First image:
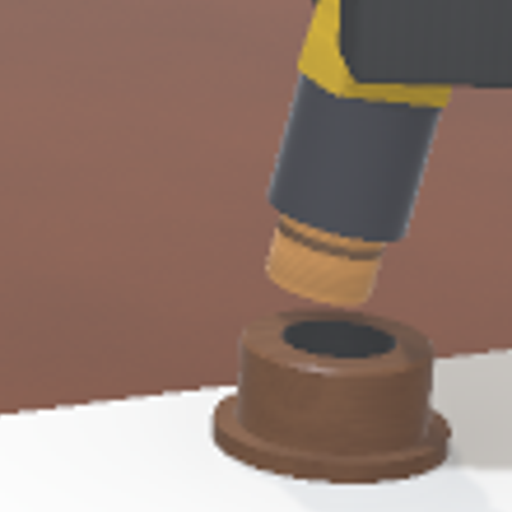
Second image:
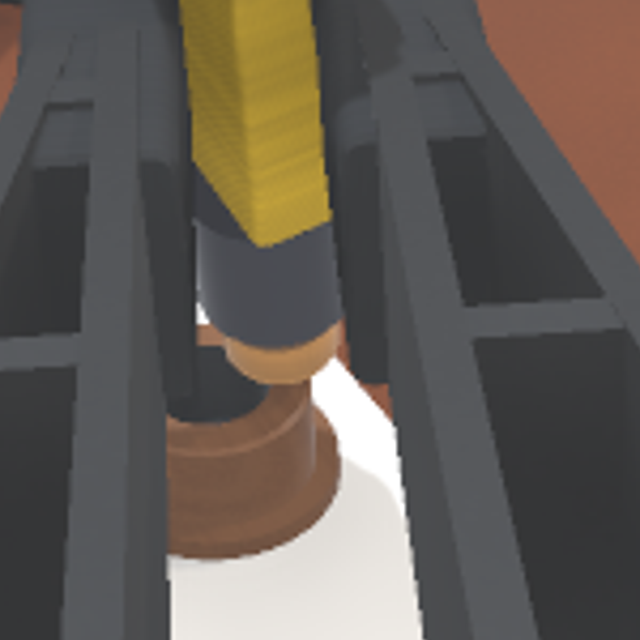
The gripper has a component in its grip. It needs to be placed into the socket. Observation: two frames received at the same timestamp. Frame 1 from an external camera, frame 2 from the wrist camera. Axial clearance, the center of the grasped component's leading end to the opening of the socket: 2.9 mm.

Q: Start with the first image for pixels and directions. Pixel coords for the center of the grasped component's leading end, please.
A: (317, 284)
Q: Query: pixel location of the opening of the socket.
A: (338, 339)
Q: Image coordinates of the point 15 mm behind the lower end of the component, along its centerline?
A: (360, 130)
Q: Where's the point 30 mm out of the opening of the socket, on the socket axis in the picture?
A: (363, 12)
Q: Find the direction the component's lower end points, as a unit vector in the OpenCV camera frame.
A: [-0.31, 0.90, 0.32]
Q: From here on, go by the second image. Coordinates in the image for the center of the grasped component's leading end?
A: (281, 341)
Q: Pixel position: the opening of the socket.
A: (209, 384)
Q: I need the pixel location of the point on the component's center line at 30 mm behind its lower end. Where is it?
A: (252, 81)
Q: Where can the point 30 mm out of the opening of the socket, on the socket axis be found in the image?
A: (179, 83)
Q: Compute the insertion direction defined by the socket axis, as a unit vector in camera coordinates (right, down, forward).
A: [0.11, 0.87, 0.49]
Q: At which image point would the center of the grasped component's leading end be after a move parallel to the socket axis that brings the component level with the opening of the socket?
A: (283, 369)
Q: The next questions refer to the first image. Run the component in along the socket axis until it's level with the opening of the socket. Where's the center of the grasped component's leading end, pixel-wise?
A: (315, 315)
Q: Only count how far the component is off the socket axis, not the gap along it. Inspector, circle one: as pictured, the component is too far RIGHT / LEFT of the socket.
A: Left
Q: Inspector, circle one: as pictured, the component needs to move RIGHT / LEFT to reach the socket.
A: Right
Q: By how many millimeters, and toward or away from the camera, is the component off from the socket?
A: 6 mm away from the camera.
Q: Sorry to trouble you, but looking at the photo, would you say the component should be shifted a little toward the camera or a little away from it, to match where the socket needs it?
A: toward
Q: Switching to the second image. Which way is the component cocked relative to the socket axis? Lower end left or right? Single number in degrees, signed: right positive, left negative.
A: 2
